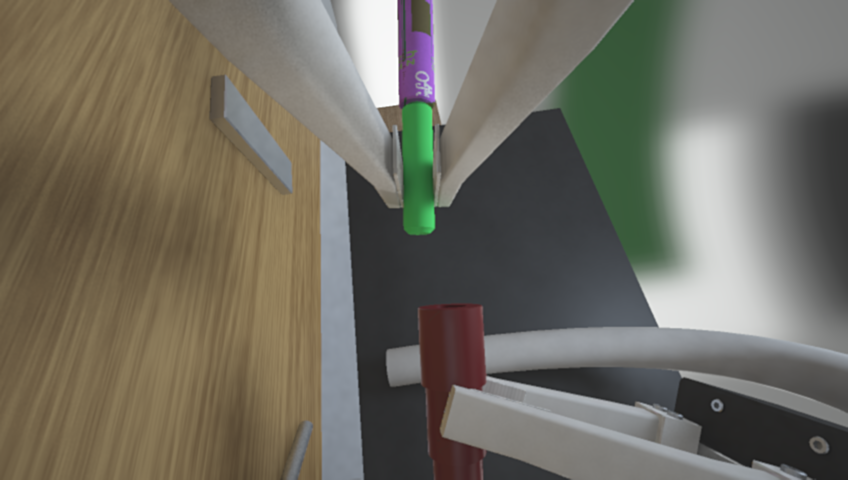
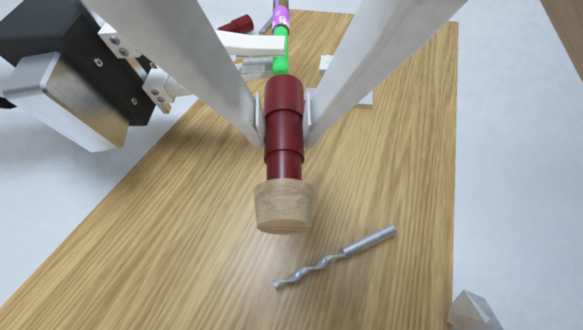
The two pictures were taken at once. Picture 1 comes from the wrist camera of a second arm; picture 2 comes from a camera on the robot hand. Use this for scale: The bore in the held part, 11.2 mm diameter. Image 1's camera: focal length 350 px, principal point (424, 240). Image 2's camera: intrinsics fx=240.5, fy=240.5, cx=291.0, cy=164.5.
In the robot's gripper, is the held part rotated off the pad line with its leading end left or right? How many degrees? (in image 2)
0 degrees
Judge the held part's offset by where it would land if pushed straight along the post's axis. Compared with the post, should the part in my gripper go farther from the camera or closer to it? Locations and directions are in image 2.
It should go farther from the camera.
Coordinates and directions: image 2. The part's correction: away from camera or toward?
Away from the camera.
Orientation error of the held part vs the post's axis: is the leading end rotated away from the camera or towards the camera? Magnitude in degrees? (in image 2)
1 degree away
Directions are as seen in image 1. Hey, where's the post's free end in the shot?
(419, 233)
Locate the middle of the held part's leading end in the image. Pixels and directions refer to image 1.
(449, 306)
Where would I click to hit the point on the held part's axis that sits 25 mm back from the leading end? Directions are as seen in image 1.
(453, 382)
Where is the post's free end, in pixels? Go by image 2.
(280, 74)
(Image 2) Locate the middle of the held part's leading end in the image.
(284, 89)
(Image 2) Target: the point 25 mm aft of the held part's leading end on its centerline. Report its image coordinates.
(284, 124)
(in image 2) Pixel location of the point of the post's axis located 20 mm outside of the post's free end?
(280, 96)
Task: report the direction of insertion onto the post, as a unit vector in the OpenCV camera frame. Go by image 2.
[-0.02, -0.87, 0.49]
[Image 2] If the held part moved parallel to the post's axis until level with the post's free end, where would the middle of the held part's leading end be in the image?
(283, 60)
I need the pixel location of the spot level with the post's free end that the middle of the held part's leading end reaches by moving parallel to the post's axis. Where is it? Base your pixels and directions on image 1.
(447, 234)
